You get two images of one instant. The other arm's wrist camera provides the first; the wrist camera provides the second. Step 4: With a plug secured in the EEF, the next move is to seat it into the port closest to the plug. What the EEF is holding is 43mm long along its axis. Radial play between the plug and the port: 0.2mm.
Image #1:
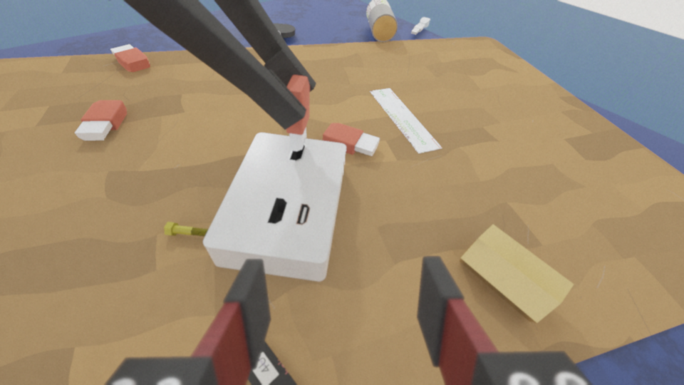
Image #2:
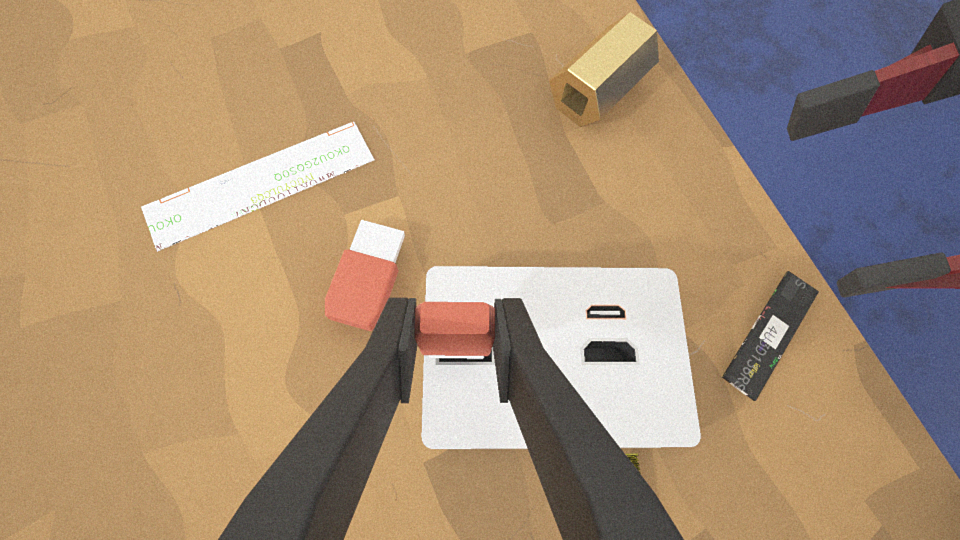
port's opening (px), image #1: (297, 151)
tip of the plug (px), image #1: (299, 142)
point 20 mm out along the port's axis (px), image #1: (296, 127)
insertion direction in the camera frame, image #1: [-0.07, 0.64, 0.77]
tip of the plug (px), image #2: (456, 347)
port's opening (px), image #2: (465, 351)
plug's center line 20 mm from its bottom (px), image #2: (455, 335)
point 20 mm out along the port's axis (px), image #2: (466, 340)
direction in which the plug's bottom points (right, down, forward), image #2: [-0.03, 0.34, 0.94]
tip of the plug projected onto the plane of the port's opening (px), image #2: (456, 350)
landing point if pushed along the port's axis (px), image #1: (299, 148)
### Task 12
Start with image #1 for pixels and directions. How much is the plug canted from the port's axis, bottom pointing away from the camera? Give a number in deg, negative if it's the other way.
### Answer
-1
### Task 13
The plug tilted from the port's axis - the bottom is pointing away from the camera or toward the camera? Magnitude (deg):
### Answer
1° toward
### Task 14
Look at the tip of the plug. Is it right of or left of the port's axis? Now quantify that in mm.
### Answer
1.1 mm right
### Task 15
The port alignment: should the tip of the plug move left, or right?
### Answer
left
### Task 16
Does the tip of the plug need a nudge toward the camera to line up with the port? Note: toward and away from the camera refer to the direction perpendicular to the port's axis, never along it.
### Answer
yes
